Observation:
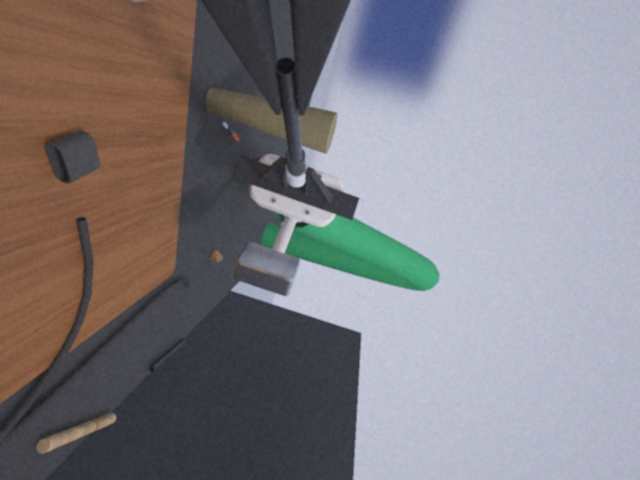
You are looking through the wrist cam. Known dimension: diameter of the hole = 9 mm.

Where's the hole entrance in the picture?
(295, 155)
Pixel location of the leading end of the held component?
(295, 156)
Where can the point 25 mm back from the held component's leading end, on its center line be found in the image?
(293, 133)
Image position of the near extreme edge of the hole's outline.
(295, 162)
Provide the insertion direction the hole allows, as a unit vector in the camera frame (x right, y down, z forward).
[-0.07, 0.03, 1.00]
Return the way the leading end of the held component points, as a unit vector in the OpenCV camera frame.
[-0.02, 0.21, 0.98]
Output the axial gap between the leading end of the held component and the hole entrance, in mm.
10
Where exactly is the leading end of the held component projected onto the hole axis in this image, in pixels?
(295, 150)
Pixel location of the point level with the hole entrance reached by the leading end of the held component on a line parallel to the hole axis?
(296, 161)
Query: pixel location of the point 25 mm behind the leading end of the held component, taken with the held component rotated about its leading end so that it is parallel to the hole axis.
(295, 142)
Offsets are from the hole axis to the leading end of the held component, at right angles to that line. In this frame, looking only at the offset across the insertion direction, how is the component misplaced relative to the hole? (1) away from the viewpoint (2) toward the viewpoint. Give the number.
2
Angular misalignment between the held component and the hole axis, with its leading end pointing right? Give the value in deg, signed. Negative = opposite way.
2
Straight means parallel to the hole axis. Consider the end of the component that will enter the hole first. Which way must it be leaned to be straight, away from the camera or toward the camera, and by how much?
Away from the camera, 11°
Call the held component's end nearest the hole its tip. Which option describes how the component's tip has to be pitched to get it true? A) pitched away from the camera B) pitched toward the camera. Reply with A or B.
A
